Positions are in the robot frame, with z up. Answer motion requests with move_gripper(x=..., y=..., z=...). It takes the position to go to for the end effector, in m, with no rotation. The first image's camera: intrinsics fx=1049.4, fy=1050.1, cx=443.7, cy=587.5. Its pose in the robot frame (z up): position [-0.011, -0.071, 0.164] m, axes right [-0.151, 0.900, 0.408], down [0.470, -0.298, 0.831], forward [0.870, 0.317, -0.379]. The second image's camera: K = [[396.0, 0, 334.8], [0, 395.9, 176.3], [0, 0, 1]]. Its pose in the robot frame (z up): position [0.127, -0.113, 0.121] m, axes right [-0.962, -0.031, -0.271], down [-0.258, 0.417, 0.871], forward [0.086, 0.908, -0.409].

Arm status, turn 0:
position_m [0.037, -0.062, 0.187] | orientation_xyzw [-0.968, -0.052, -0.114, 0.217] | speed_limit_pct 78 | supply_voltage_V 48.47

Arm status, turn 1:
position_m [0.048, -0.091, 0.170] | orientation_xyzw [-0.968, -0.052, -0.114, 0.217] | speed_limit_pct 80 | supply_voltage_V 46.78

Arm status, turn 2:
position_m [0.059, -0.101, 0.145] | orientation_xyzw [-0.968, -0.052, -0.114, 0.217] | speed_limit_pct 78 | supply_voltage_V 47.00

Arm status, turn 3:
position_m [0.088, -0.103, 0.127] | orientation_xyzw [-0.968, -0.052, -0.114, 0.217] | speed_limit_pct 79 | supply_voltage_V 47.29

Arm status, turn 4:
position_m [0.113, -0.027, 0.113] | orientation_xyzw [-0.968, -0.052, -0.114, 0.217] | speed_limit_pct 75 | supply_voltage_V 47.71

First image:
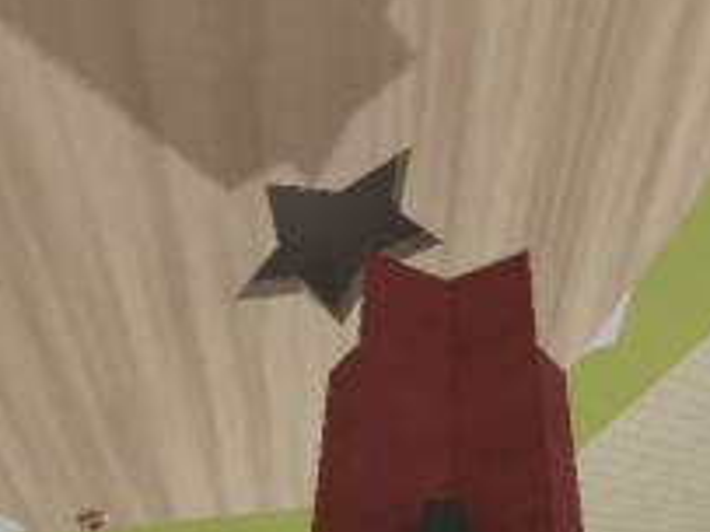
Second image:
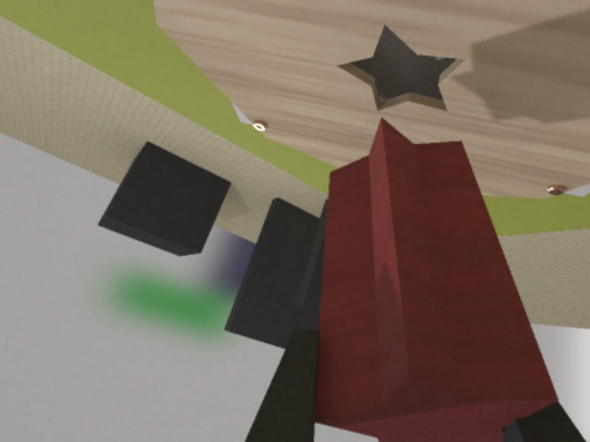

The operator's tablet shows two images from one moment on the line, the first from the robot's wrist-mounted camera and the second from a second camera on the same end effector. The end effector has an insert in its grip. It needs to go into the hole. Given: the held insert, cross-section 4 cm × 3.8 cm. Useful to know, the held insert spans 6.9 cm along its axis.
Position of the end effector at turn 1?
[0.048, -0.091, 0.170]
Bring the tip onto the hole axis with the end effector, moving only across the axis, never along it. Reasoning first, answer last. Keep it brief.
Now at [0.113, -0.027, 0.113]
Move by [0.007, -0.006, 0.000]
x: 0.113 + 0.007 = 0.120
y: -0.027 - 0.006 = -0.033
z: 0.113 + 0.000 = 0.113
Answer: move_gripper(x=0.120, y=-0.033, z=0.113)
